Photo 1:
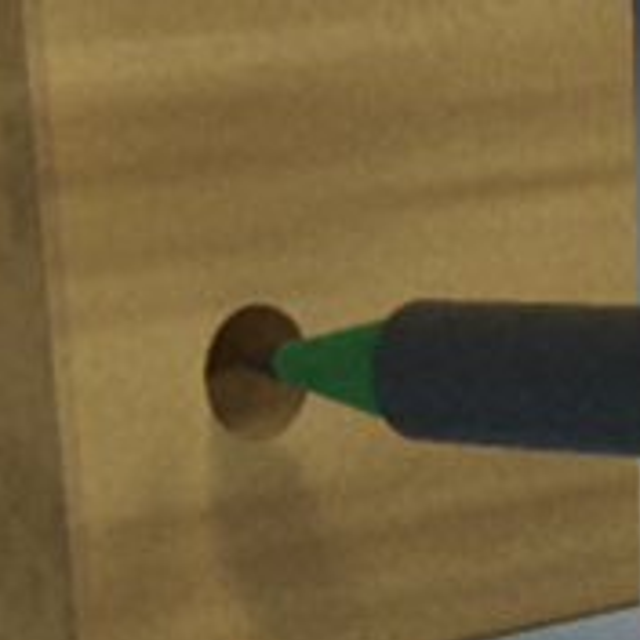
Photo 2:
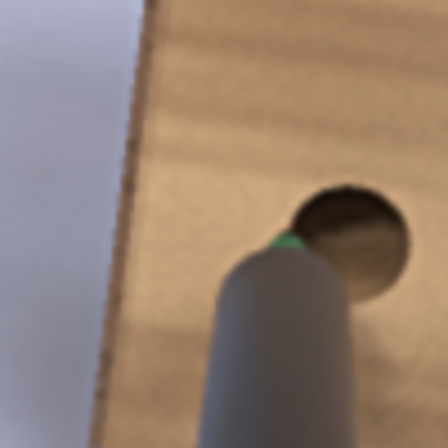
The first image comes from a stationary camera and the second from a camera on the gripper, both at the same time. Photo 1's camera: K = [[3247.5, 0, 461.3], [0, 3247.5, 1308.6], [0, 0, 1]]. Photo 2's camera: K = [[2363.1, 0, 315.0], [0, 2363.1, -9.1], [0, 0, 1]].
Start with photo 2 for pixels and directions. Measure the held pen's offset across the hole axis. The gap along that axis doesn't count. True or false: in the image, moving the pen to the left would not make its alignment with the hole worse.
False

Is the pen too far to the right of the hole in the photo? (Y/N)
N

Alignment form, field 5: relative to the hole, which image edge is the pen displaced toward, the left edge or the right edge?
Left edge

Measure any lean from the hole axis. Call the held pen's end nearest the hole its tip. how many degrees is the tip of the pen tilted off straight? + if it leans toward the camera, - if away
-2.4°

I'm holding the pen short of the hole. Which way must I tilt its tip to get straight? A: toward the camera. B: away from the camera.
A

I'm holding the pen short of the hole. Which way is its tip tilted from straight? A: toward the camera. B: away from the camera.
B

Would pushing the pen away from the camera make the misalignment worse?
No

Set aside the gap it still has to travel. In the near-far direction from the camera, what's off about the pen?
It's too near the camera.

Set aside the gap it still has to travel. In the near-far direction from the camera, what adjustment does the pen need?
Move it farther from the camera.
